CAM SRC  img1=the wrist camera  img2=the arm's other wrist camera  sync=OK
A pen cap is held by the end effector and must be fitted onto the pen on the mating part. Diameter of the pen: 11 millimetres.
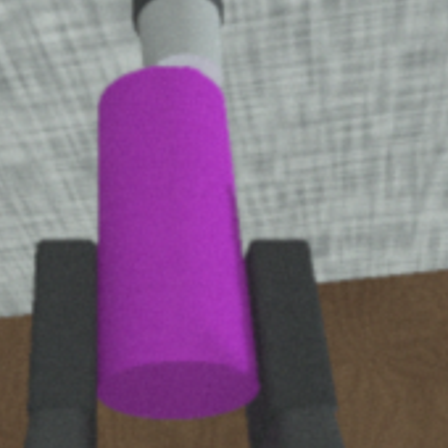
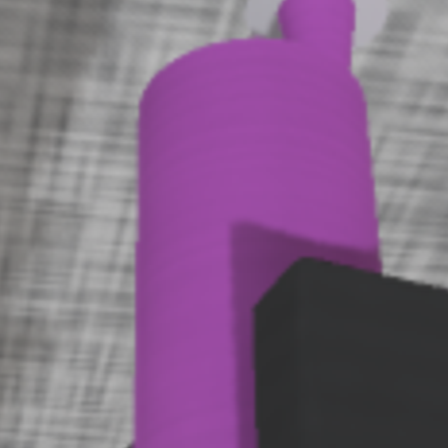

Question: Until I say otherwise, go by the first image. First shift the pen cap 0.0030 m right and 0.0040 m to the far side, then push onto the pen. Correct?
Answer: Yes. It's already straight, so go ahead.
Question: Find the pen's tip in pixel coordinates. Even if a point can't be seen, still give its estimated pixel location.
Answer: (187, 123)
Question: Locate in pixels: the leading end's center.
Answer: (160, 106)
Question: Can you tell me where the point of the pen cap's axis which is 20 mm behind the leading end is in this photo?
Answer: (169, 254)
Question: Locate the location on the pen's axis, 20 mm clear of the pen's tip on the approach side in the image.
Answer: (200, 268)
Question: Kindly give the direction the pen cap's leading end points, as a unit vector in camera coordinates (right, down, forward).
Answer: [0.00, -0.79, 0.61]
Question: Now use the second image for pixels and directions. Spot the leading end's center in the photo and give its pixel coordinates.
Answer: (252, 110)
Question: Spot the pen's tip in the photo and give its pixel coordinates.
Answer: (323, 90)
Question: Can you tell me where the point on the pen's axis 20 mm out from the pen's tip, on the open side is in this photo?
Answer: (343, 356)
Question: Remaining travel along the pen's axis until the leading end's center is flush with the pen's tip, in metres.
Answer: 0.0002 m
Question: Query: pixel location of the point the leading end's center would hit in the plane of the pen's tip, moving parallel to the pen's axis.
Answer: (252, 108)
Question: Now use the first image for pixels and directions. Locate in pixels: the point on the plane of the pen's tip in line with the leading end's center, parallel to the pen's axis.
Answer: (160, 105)
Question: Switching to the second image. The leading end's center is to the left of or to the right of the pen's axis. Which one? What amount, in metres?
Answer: 0.0048 m left
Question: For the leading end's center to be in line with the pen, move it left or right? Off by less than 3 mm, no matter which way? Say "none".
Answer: right
